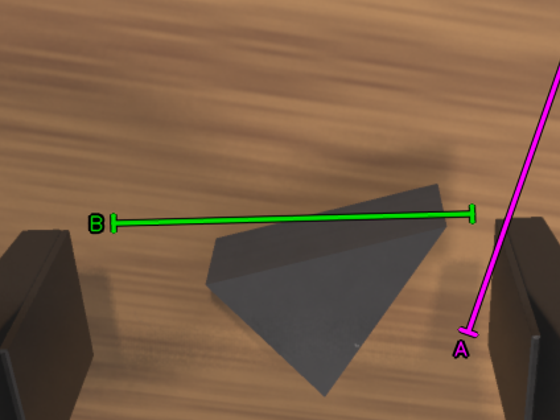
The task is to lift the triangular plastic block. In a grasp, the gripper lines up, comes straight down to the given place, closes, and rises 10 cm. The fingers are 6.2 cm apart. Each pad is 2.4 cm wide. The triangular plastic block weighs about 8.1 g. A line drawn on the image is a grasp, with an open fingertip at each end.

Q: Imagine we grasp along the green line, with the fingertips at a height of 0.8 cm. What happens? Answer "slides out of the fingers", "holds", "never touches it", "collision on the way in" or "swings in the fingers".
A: holds
